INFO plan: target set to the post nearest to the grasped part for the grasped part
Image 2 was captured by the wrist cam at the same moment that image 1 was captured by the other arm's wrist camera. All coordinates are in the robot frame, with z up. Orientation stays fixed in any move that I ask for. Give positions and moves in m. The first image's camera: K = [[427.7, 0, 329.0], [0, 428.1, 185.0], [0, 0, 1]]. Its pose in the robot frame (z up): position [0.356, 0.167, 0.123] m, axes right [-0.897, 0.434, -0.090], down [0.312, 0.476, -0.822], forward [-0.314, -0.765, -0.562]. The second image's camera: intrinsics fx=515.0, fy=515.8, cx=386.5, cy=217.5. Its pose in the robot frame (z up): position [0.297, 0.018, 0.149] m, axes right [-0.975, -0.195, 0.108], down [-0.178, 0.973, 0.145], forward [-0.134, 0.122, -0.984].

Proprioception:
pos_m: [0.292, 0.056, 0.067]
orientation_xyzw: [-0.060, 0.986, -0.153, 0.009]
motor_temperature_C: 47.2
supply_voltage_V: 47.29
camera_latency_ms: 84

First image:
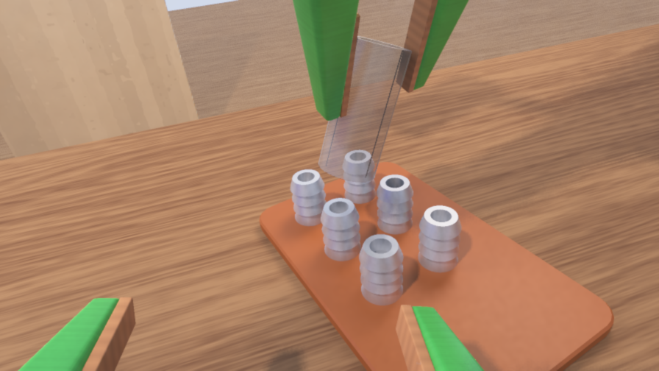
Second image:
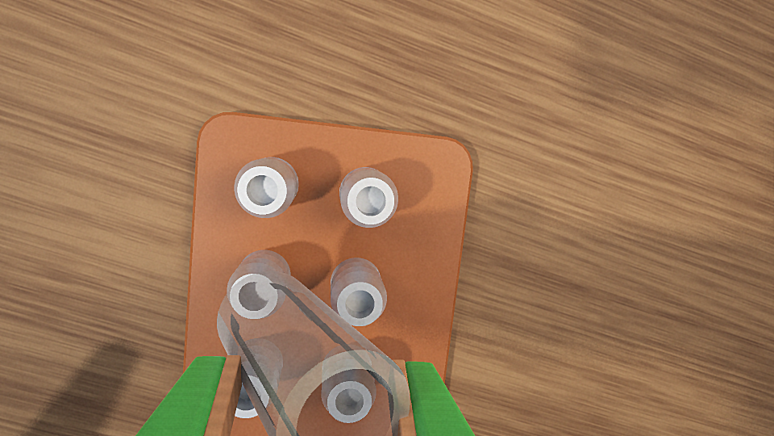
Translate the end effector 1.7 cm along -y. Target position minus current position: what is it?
[0.000, -0.017, 0.000]
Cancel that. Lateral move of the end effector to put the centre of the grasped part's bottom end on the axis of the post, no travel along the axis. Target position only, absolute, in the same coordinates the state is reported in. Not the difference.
[0.296, 0.057, 0.067]
